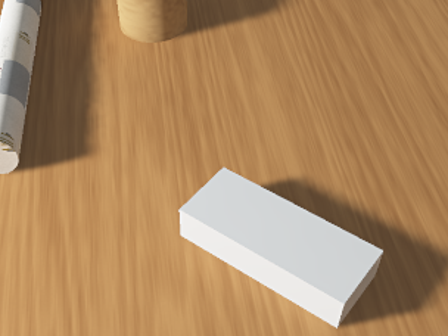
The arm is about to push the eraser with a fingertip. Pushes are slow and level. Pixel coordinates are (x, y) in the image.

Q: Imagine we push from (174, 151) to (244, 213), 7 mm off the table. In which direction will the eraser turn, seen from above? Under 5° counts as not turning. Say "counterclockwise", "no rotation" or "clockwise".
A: no rotation
